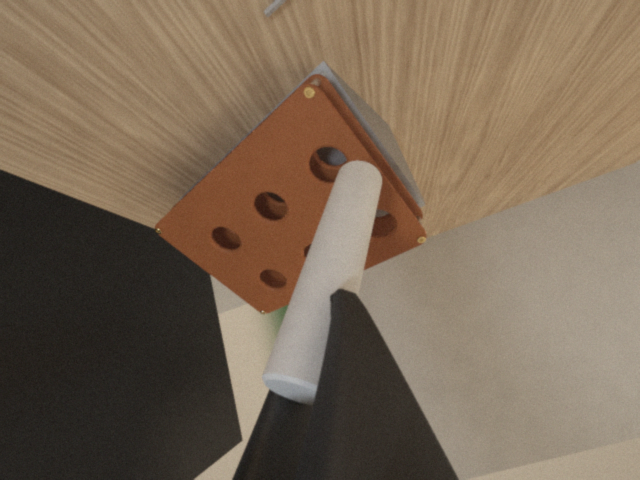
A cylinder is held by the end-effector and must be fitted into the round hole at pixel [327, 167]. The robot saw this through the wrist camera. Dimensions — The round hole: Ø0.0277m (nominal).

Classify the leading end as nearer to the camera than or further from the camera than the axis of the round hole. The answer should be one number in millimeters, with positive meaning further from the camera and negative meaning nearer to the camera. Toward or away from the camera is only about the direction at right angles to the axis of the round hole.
-11.2

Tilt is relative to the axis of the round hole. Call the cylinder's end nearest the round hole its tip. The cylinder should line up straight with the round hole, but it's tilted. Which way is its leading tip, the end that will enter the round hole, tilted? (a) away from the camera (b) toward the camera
b

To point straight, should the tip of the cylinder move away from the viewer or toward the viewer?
away

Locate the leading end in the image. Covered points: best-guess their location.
[359, 178]

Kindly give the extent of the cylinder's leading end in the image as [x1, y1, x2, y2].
[340, 161, 379, 194]

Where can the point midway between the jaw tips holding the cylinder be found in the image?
[319, 316]

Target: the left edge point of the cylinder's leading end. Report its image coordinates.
[340, 173]

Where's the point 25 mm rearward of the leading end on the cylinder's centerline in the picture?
[351, 206]

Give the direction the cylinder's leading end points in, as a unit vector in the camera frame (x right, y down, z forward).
[0.26, -0.74, 0.62]

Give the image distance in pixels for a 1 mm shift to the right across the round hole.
1.4

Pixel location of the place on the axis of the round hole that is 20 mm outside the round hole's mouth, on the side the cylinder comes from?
[323, 180]

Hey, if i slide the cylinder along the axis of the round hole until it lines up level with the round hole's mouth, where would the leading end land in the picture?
[362, 158]
